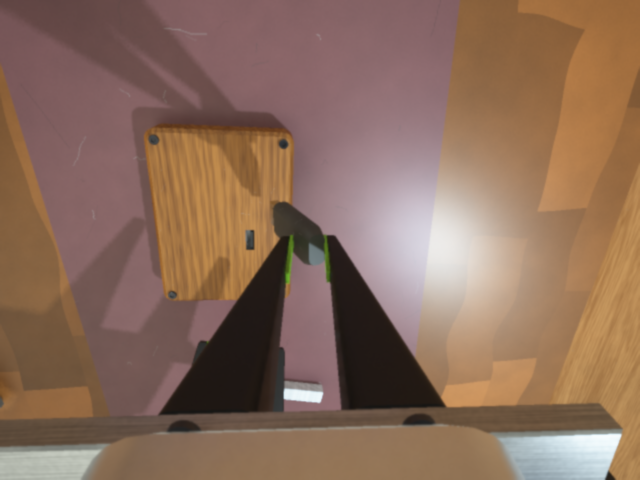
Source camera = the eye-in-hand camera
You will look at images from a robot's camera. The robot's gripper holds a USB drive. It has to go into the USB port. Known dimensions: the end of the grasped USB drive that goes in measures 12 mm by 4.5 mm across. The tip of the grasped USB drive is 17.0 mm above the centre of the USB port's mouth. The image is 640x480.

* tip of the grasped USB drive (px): [274, 211]
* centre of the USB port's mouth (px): [250, 240]
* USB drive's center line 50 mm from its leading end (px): [313, 246]
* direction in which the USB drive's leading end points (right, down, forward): [-0.41, -0.34, 0.85]
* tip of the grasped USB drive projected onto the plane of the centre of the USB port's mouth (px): [274, 201]
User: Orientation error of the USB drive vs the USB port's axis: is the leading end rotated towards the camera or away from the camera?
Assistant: away
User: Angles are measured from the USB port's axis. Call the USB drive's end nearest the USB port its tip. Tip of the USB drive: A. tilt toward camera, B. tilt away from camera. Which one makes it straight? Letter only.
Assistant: A
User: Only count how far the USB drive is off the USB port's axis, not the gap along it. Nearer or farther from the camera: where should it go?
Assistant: farther
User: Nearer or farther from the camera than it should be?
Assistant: nearer
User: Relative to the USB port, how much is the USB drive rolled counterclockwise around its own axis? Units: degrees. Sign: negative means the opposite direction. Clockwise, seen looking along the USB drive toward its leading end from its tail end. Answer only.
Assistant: +3
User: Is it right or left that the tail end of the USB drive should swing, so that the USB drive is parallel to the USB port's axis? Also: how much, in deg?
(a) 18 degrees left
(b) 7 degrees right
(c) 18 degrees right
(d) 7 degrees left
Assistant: a
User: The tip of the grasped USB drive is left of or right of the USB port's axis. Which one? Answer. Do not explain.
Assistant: right
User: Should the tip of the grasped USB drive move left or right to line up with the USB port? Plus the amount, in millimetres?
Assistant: left, 12 mm
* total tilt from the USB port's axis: 18 degrees
